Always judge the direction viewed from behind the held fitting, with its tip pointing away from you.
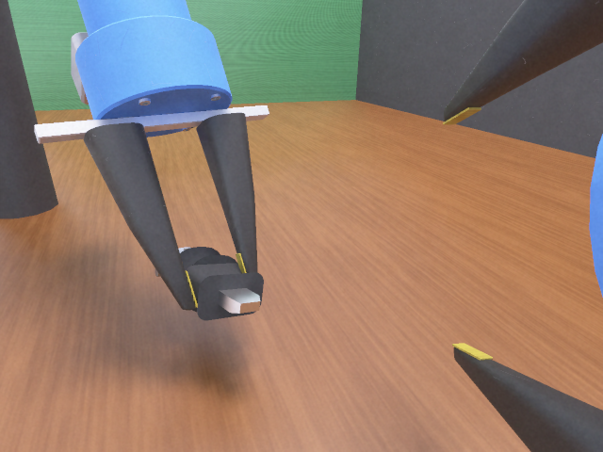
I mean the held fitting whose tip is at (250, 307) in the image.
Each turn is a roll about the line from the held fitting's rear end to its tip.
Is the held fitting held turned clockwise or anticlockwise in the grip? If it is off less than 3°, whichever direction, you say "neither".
Anticlockwise
